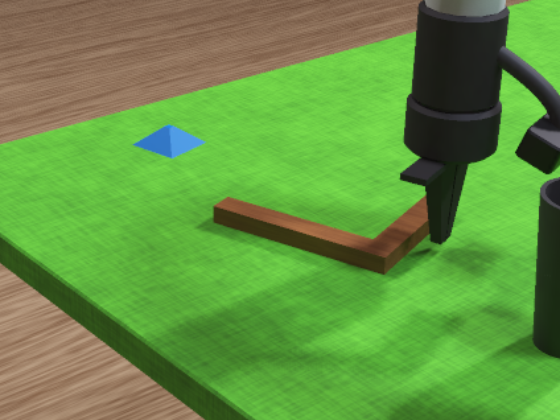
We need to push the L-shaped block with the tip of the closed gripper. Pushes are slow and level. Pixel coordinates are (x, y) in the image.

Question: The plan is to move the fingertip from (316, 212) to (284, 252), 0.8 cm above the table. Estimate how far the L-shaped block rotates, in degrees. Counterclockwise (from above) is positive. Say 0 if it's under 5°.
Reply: 28
